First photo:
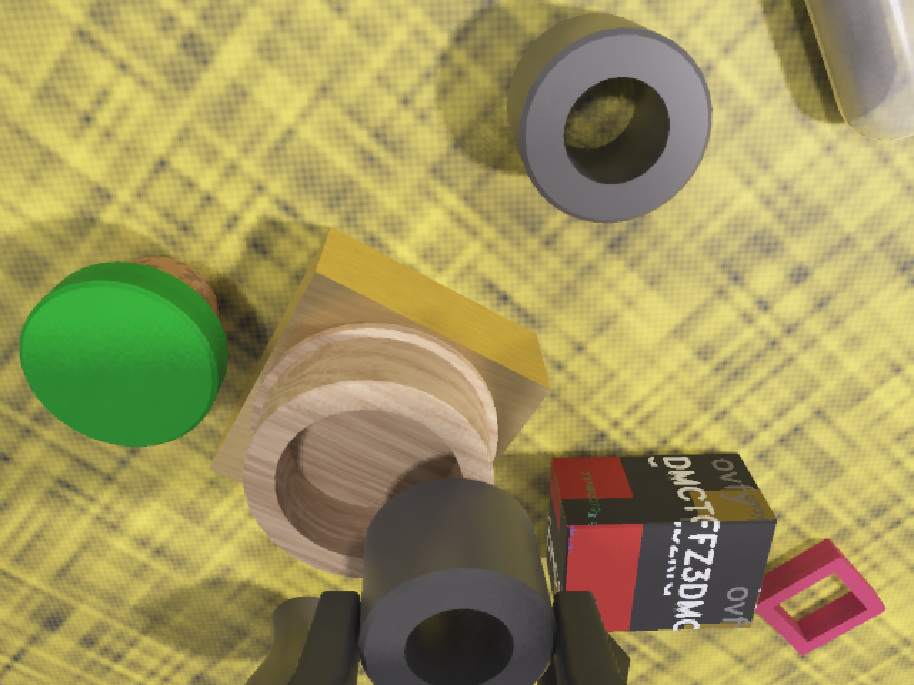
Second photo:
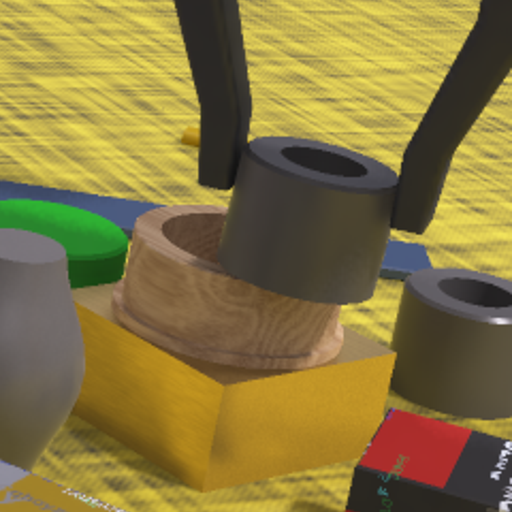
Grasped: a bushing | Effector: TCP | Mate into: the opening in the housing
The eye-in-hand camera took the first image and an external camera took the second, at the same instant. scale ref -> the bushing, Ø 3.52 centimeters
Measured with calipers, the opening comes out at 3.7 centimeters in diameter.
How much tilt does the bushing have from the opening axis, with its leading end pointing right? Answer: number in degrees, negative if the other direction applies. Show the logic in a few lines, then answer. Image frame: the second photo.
Leading end at [294, 273]
20 mm back along its center line: [317, 188]
If it were straight, that would be at [312, 188]
The difference has a component of 4.3 px right
At about 4.67 px/mm, that's 4.3 / 4.67 = 0.9 mm
Its tail end leans asin(0.9 / 20) = 3° that way, so its leading end points left
Answer: -3

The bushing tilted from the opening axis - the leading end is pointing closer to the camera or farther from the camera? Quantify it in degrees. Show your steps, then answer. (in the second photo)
If it were straight, the bushing would be seen about 71° from end-on
It's seen about 73° from end-on
Its tail end leans 73 - 71 = 2° farther from the camera, so its leading end points closer to the camera
Answer: 2 deg closer

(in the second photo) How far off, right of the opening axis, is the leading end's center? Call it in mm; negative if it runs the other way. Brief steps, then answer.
Leading end at [294, 273], opening at [242, 242]
Gap along the axis ≈ 1.2 mm
Pushed straight in, it lands at [293, 278]
Its miss has a component of 58.0 px right
Scale that way ≈ 4.53 px/mm
Offset = 58.0 / 4.53 = 12.8 mm
Answer: 12.8

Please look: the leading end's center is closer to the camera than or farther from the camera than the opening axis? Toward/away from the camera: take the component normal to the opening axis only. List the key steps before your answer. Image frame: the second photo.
The second photo: leading end at [294, 273], opening at [242, 242]
The first photo: leading end at [450, 548], opening at [369, 488]
Let g be the gap along the axis, d the offset away from the second photo's camera, and s the offset to the right in the second photo
s ≈ 12.8 mm
In the second photo it looks -4.6 mm out along the axis: 0.95 g + 0.32 d = -4.6
In the first photo it looks 10.5 mm out along the axis: 0.63 g - 0.73 d - 0.25 s = 10.5
Solving: g = 1.1 mm, d = -17.8 mm
Answer: closer
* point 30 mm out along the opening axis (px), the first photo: [356, 606]
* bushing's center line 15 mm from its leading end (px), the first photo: [455, 602]
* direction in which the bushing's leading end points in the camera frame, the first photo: [-0.07, -0.44, 0.90]
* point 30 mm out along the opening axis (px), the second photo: [267, 117]
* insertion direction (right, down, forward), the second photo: [-0.13, 0.93, 0.35]
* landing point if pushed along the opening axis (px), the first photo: [450, 544]

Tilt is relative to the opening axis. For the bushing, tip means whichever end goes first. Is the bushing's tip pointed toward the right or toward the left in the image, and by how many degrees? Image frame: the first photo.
Toward the left, 2°

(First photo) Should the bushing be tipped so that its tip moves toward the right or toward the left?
Its tip should move toward the right.

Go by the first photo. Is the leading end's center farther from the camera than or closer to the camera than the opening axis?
farther

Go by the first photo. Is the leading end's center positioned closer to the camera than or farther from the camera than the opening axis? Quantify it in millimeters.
14.1 mm farther

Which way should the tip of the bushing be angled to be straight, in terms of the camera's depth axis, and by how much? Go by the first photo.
Toward the camera, 2°

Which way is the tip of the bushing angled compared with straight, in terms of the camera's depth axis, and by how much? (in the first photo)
Away from the camera, 2°
